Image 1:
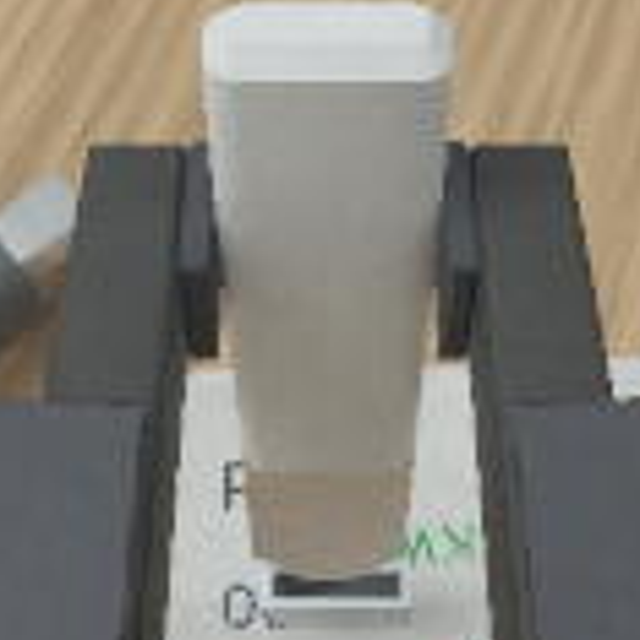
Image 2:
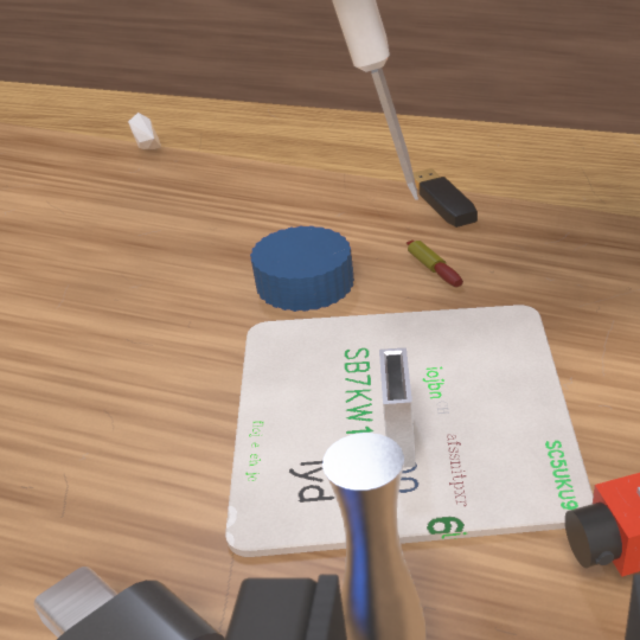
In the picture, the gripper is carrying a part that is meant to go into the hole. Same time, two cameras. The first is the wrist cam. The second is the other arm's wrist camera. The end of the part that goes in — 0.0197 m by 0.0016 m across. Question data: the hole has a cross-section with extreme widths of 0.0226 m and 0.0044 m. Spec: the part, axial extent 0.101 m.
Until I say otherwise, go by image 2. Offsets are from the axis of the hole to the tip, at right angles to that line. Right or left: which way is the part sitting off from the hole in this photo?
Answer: right
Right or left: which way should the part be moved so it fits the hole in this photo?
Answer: left
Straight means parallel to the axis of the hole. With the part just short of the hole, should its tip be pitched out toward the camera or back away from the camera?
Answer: Back away from the camera
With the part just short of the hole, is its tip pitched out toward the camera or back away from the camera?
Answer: Out toward the camera
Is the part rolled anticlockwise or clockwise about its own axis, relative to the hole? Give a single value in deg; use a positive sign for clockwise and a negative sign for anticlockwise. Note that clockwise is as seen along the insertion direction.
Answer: 0
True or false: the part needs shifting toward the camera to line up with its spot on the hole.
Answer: True
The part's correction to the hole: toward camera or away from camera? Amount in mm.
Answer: Toward camera, 2.3 mm.
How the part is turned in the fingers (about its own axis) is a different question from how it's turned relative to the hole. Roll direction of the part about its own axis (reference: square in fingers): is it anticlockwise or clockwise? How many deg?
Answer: 0°
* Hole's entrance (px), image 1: [336, 585]
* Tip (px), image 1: [328, 576]
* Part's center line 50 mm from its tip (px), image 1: [328, 386]
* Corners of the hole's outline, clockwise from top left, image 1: [274, 574], [398, 572], [398, 595], [273, 596]
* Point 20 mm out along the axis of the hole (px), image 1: [329, 566]
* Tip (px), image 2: [416, 194]
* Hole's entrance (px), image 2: [395, 374]
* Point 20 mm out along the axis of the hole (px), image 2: [391, 322]
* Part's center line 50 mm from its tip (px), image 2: [355, 2]
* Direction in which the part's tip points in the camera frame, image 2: [0.23, 0.73, 0.64]
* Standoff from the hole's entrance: 59.8 mm
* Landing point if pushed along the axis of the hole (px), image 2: [423, 368]
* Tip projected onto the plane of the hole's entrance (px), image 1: [347, 632]
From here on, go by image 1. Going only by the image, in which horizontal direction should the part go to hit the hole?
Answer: Leftward
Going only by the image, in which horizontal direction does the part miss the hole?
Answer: Rightward
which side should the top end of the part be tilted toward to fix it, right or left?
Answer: left
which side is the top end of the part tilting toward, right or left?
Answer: right
